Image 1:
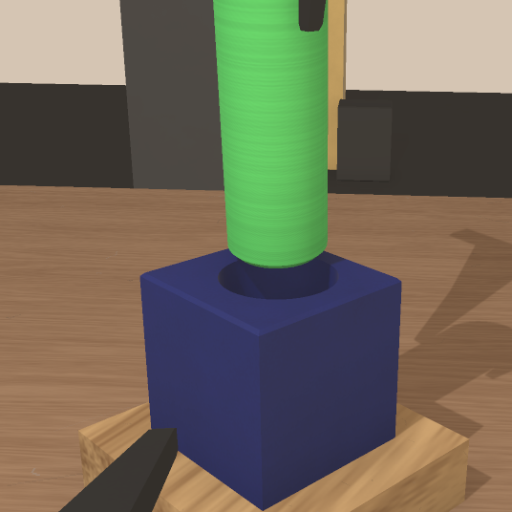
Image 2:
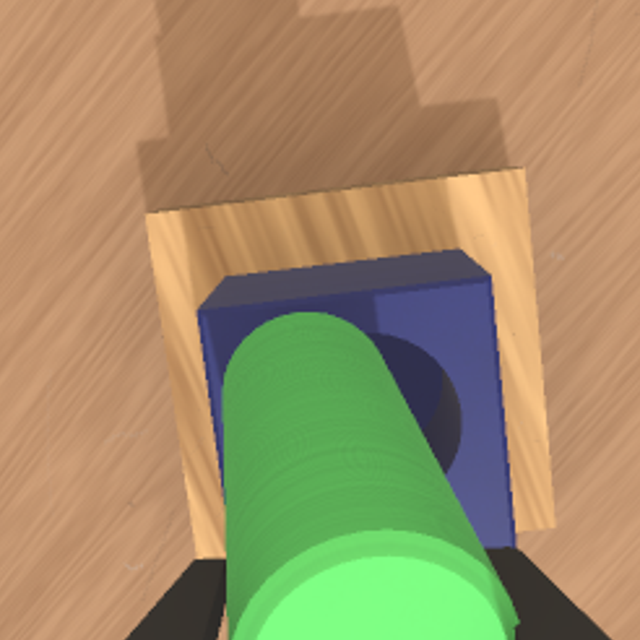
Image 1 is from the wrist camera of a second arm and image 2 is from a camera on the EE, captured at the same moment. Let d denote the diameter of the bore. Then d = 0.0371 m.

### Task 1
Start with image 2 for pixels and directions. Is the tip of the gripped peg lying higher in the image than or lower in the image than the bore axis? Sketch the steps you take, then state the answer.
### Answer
Tip at (305, 390), bore at (368, 425)
Gap along the axis ≈ 3.9 mm
Pushed straight in, it lands at (306, 385)
Its miss has a component of 39.5 px toward the top of the picture
Scale that way ≈ 4.95 px/mm
Offset = 39.5 / 4.95 = 8.0 mm
Answer: Higher
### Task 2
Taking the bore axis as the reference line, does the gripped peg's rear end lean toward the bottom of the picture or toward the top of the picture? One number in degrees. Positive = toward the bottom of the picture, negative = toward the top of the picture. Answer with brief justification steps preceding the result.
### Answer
Tip at (305, 390)
50 mm back along its center line: (332, 492)
If it were straight, that would be at (295, 464)
The difference has a component of 28.3 px toward the bottom of the picture
At about 6.49 px/mm, that's 28.3 / 6.49 = 4.4 mm
Its rear end leans asin(4.4 / 50) = 5° that way, so its tip points toward the top of the picture
Answer: 5
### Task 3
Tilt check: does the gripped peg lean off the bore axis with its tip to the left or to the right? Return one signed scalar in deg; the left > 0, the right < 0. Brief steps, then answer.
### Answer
Tip at (305, 390)
50 mm back along its center line: (332, 492)
If it were straight, that would be at (295, 464)
The difference has a component of 36.4 px to the right
At about 6.76 px/mm, that's 36.4 / 6.76 = 5.4 mm
Its rear end leans asin(5.4 / 50) = 6° that way, so its tip points to the left
Answer: 6
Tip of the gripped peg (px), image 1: (277, 247)
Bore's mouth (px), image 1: (278, 275)
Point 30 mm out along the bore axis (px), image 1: (277, 180)
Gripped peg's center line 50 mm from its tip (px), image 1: (273, 96)
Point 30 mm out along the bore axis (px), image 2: (373, 469)
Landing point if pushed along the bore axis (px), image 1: (278, 258)
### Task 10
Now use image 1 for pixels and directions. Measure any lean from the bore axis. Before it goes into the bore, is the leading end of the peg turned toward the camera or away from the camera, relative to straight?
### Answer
away
